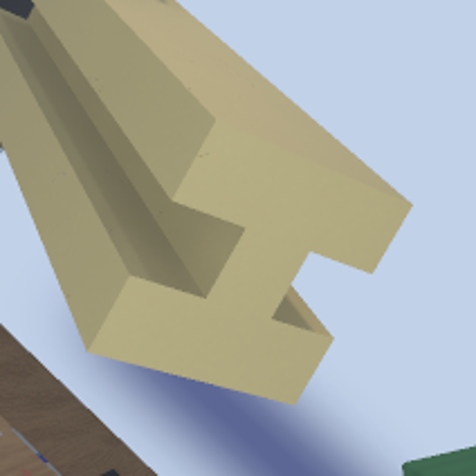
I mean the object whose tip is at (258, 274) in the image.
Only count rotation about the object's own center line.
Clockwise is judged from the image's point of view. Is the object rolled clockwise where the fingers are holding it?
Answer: no
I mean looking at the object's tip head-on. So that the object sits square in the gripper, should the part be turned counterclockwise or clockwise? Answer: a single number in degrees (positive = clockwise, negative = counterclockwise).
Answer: 18
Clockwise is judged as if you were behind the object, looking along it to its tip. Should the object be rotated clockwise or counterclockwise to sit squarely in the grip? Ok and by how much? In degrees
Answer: counterclockwise, 18°
